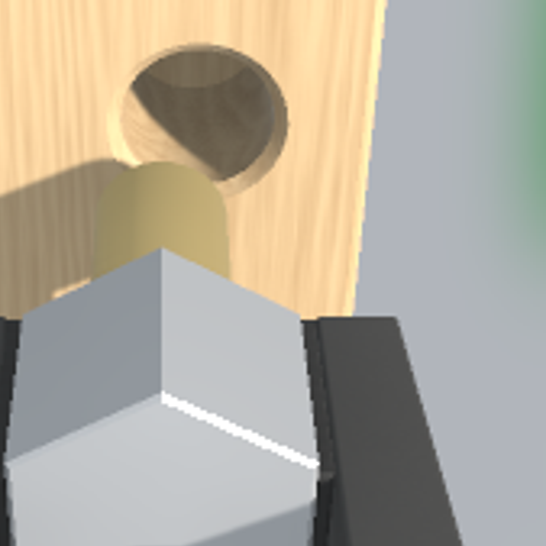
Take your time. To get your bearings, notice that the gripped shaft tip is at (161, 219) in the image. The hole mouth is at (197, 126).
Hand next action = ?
Tilt the gripped shaft's tail end 2° away from the viewer, pivoting on its tip. Move the gripped shaft 4.7 mm to the right and 9.6 mm toward the viewer. Then push it straight in.
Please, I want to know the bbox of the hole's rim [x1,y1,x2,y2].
[120, 56, 274, 191]
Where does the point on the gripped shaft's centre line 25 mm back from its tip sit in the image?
(161, 338)
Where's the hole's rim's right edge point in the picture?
(275, 124)
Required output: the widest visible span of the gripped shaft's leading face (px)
132 px
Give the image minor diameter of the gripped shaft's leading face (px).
112 px
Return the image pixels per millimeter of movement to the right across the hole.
8.0
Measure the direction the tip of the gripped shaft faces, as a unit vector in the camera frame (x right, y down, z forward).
[0.00, -0.63, 0.78]
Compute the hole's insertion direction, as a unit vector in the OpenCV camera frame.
[0.00, -0.65, 0.76]
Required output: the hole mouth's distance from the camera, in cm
18.8 cm
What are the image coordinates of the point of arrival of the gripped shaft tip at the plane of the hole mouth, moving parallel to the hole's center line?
(161, 192)
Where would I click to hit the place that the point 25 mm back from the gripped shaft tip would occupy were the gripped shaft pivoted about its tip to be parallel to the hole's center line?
(161, 344)
